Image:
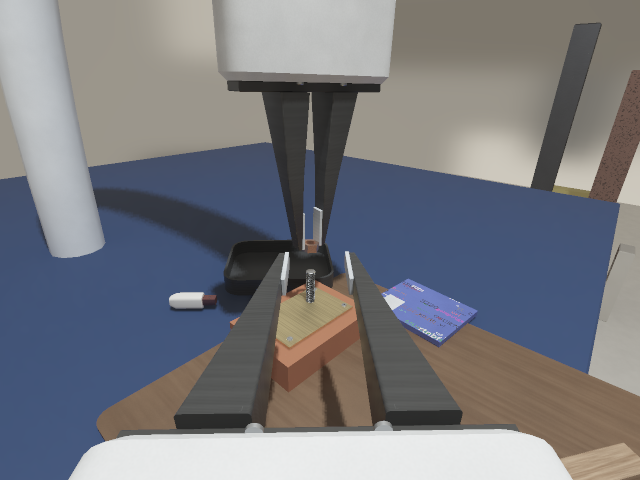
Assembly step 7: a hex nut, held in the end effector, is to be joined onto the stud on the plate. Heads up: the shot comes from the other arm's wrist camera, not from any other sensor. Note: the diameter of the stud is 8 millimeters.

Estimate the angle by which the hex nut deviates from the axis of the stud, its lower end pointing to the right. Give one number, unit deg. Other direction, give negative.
-4
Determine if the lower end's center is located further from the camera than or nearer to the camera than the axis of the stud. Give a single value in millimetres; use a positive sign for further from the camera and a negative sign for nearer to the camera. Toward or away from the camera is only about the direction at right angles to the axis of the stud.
0.8
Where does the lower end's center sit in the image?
x=309, y=250
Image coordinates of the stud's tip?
x=310, y=271
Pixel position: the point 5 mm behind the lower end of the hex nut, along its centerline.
x=310, y=244
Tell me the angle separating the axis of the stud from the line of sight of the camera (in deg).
61°
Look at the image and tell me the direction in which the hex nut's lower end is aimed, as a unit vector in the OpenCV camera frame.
[-0.08, 0.92, 0.37]
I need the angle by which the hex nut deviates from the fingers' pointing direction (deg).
4°
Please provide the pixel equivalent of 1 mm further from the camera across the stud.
0.6
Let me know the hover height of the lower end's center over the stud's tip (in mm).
19.3 mm
